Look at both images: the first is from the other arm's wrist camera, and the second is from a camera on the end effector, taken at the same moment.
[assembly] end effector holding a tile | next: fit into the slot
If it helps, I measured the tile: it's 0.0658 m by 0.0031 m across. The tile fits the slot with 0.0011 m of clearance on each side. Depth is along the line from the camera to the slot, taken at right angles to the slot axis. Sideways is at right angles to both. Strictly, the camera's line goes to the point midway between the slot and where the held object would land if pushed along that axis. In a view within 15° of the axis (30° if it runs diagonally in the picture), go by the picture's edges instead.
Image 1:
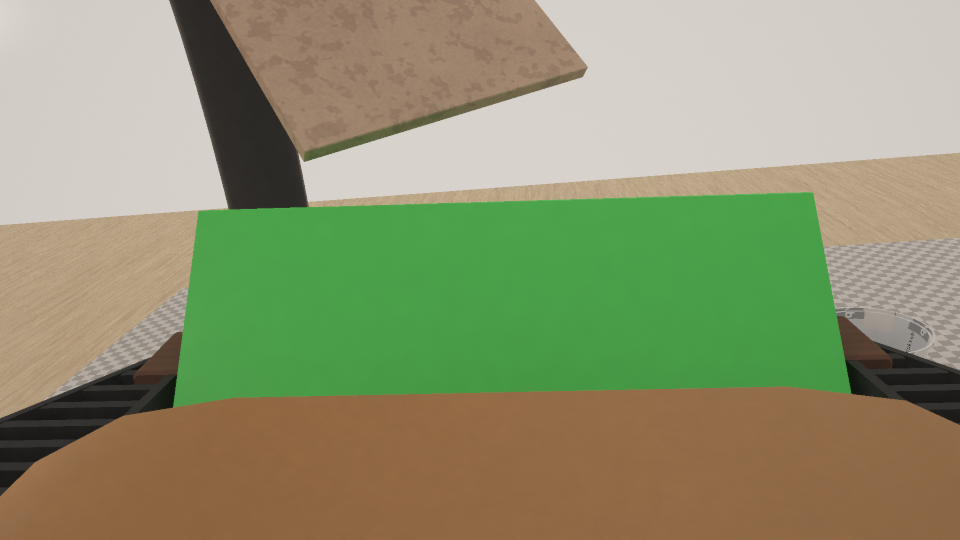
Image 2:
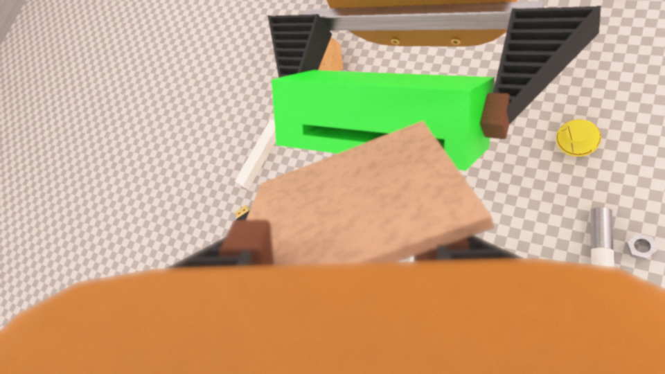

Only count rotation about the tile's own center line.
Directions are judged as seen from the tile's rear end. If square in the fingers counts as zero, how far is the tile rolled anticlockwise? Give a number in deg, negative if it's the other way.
20

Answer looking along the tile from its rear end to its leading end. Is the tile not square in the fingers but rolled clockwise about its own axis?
No

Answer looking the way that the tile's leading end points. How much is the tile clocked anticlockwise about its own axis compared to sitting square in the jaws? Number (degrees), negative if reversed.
20

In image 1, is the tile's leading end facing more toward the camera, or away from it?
Toward

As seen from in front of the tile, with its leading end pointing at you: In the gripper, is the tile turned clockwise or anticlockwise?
Clockwise
